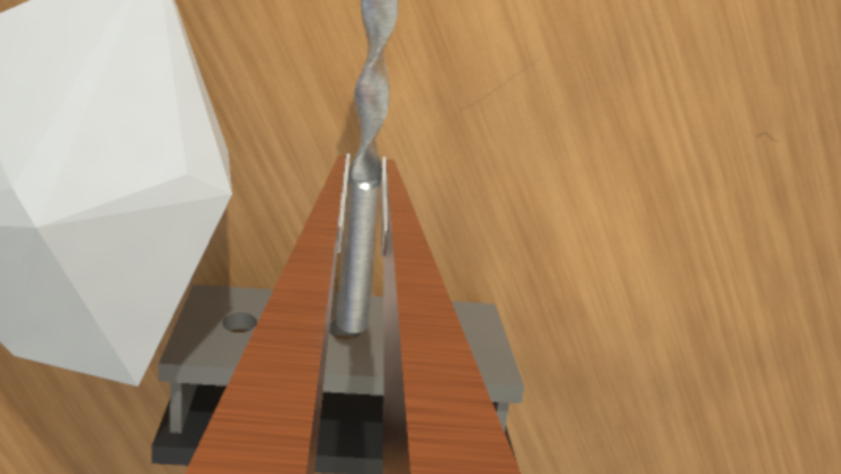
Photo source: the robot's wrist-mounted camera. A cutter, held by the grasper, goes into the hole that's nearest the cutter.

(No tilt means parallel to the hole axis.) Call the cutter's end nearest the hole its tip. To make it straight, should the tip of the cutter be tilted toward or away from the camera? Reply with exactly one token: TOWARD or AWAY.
TOWARD
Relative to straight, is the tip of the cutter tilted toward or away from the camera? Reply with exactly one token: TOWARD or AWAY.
AWAY
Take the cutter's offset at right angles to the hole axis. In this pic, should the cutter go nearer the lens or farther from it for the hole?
Farther
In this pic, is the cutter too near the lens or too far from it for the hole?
Too near
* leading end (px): [352, 325]
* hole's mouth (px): [344, 329]
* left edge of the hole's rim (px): [327, 327]
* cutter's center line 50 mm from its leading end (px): [366, 158]
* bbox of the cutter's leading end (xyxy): [339, 317, 364, 333]
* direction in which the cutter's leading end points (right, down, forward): [-0.08, 0.94, 0.33]
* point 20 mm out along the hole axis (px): [349, 267]
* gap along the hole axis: 6.8 mm
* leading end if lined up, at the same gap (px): [346, 308]
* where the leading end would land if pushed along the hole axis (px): [350, 346]
